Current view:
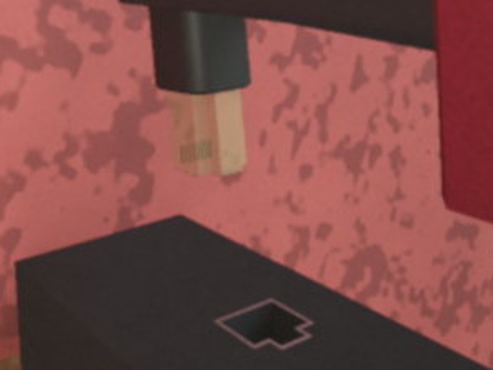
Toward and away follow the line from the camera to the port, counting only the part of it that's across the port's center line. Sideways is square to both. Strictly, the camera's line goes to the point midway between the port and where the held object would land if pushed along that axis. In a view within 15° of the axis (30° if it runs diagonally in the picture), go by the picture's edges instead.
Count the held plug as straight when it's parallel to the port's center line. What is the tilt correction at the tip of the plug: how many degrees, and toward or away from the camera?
2° away from the camera
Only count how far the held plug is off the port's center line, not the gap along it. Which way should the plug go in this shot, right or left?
It should go right.
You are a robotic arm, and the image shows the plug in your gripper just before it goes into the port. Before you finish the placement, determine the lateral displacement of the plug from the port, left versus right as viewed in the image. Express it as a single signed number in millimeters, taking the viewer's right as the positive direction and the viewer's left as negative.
-7 mm
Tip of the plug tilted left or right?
Right
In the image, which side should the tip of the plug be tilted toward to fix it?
Left
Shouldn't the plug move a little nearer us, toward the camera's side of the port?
Yes
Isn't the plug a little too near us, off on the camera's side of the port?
No
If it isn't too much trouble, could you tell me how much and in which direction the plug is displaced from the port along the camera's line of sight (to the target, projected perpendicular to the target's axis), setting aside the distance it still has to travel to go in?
13 mm away from the camera
